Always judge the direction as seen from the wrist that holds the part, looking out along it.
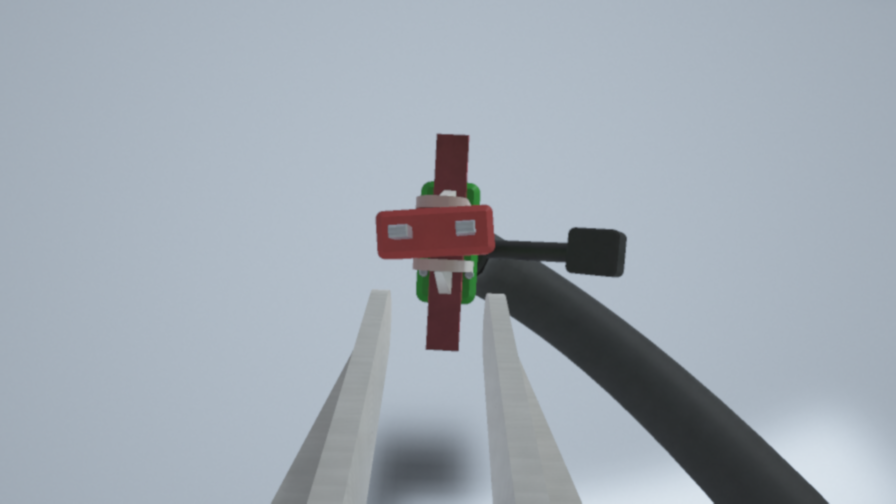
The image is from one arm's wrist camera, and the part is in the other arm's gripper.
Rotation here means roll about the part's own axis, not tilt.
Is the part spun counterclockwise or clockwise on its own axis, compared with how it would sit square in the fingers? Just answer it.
Clockwise

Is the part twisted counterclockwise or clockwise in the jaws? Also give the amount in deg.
Clockwise, 6°
